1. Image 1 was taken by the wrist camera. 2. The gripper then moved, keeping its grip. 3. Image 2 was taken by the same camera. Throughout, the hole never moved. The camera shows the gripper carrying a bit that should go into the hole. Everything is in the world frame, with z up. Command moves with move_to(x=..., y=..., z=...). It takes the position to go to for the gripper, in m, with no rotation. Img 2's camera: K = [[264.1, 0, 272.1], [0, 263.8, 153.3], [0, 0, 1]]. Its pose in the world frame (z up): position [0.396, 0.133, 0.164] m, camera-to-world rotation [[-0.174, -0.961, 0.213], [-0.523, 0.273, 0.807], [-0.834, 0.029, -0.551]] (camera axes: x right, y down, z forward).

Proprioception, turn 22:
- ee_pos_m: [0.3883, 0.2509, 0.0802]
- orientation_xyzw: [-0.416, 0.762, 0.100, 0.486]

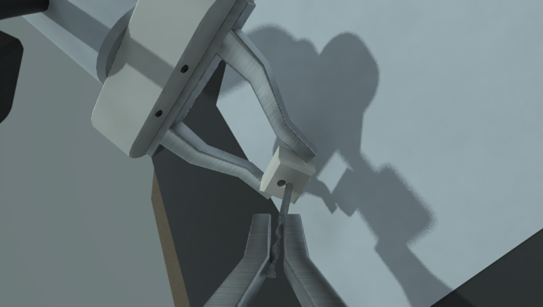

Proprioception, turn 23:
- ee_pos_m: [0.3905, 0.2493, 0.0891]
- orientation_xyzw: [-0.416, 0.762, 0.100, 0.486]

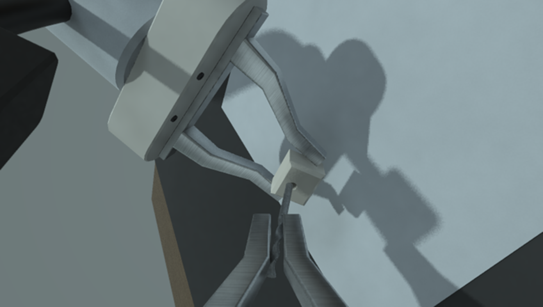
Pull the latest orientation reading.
[-0.416, 0.762, 0.100, 0.486]
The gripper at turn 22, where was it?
[0.3883, 0.2509, 0.0802]
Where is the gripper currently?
[0.3905, 0.2493, 0.0891]
